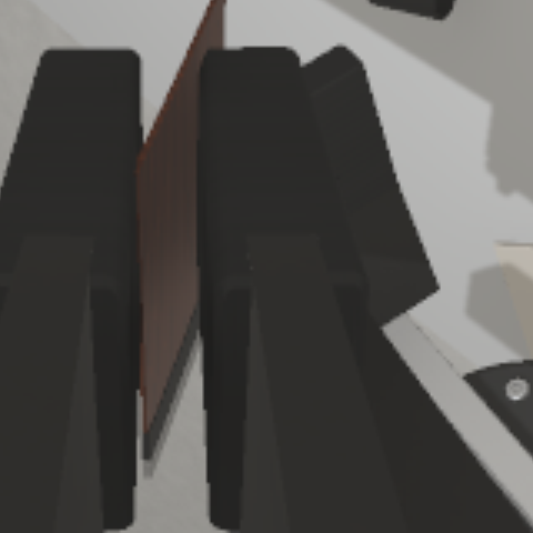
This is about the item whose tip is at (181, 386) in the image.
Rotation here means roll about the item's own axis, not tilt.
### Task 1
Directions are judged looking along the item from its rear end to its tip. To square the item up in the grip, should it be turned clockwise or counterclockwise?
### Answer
counterclockwise
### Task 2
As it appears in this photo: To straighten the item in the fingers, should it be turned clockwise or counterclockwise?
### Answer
counterclockwise
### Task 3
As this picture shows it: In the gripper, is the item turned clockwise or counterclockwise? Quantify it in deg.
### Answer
17° clockwise
